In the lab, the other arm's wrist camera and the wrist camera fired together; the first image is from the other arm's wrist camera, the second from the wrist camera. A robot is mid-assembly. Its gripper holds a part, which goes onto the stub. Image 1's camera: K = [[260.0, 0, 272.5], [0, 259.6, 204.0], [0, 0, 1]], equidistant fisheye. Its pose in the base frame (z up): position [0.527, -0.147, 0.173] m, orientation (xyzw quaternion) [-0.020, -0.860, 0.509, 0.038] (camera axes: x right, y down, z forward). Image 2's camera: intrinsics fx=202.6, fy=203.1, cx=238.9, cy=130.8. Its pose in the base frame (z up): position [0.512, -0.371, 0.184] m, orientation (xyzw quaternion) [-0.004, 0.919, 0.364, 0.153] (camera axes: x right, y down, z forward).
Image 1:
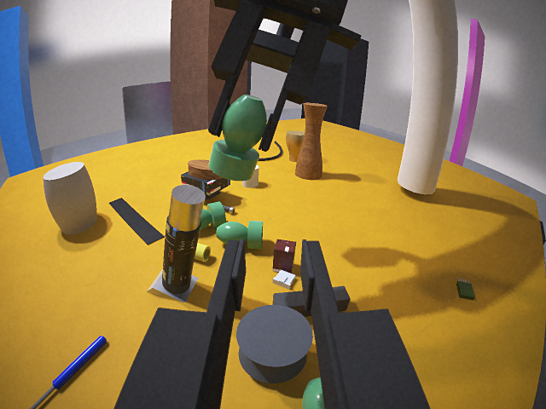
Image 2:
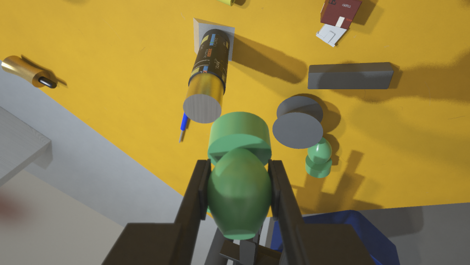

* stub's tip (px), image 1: [188, 194]
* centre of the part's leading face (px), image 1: [230, 169]
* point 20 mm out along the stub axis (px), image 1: [193, 167]
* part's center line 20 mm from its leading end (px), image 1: [239, 140]
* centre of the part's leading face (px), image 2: [239, 133]
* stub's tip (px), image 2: [202, 109]
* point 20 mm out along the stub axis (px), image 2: [197, 133]
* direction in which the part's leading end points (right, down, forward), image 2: [0.00, -0.72, 0.69]
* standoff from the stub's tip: 24 mm
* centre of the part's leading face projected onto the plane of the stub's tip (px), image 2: [240, 103]
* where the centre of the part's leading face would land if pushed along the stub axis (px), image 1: [222, 200]
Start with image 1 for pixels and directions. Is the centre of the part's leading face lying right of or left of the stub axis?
right
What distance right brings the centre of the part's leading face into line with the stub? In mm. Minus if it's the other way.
-23
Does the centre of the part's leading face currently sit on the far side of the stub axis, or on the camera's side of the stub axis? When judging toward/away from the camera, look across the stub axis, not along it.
far side
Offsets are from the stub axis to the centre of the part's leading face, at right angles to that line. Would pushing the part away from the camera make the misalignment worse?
Yes
